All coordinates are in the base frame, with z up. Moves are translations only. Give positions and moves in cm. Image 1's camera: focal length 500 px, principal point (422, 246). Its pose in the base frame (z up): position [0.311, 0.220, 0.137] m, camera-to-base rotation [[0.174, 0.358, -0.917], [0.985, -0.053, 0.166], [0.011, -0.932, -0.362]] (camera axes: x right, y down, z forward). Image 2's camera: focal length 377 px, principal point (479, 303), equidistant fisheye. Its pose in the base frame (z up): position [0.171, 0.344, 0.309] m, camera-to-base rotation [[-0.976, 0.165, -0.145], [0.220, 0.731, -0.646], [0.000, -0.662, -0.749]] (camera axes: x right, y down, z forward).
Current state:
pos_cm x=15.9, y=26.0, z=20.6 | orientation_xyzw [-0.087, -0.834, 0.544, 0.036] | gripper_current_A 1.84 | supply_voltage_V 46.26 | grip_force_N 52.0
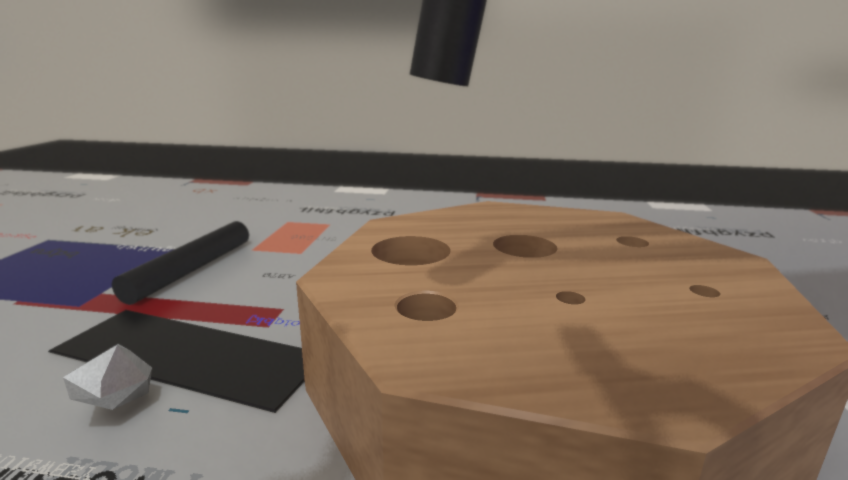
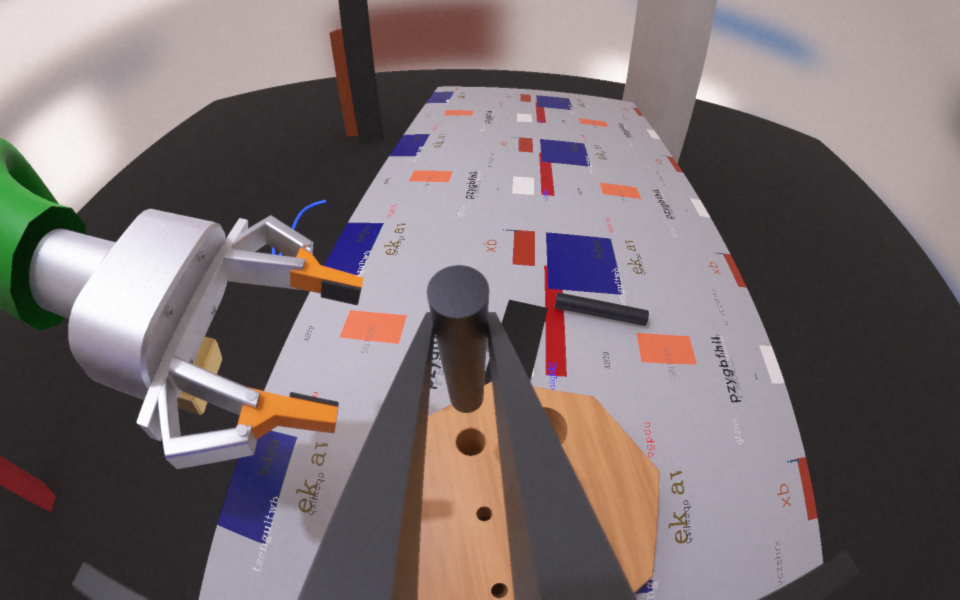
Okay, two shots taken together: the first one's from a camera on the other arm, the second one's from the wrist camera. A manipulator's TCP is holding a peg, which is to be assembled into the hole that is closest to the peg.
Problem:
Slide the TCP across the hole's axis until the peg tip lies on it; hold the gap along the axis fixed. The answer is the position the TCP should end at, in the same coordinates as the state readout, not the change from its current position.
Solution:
x=15.8, y=25.8, z=20.6
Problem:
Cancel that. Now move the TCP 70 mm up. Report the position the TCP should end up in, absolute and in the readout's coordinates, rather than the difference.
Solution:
x=15.9, y=26.0, z=27.6
